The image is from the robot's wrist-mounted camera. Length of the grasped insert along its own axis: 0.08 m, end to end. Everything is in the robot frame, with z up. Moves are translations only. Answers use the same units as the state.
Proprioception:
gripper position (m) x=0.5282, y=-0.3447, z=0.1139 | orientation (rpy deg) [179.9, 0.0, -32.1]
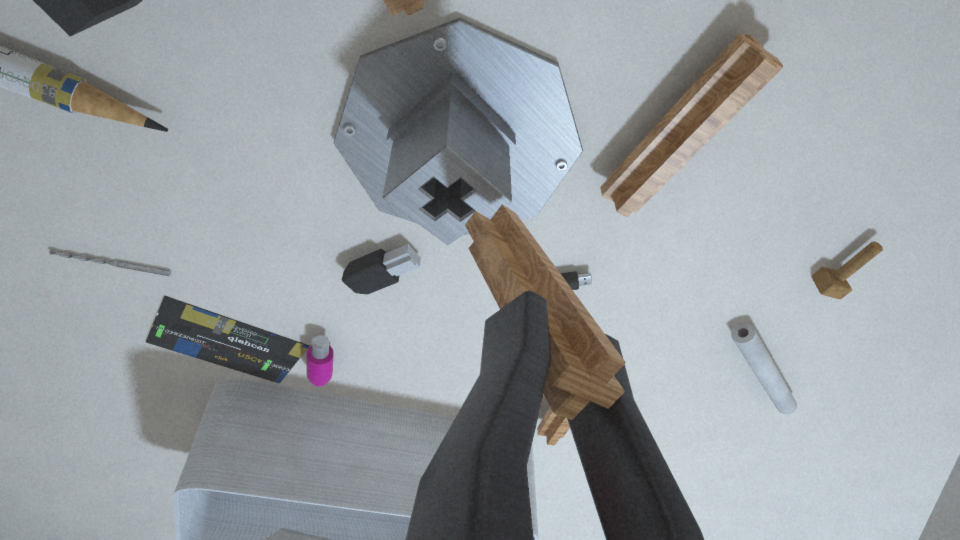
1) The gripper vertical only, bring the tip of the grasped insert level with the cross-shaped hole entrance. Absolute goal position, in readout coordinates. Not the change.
x=0.5282, y=-0.3447, z=0.1007

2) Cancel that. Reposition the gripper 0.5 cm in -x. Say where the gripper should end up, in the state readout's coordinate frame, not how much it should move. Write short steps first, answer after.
Now at x=0.5282, y=-0.3447, z=0.1139
Move by x=-0.0050, y=0.0000, z=0.0000
x: 0.5282 - 0.0050 = 0.5232
y: -0.3447 + 0.0000 = -0.3447
z: 0.1139 + 0.0000 = 0.1139
So: x=0.5232, y=-0.3447, z=0.1139
